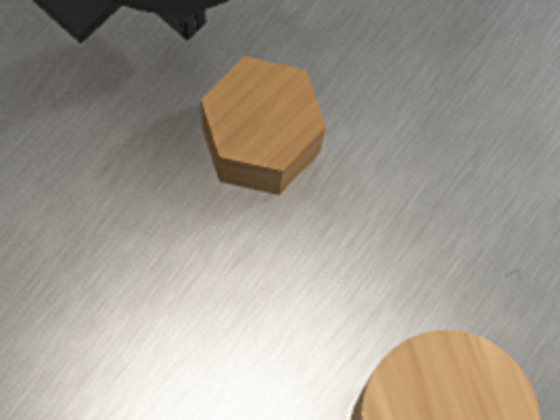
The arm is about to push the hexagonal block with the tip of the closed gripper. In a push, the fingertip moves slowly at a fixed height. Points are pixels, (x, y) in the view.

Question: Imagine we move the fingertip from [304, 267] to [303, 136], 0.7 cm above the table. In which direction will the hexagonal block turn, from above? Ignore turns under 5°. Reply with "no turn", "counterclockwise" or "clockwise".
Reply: counterclockwise
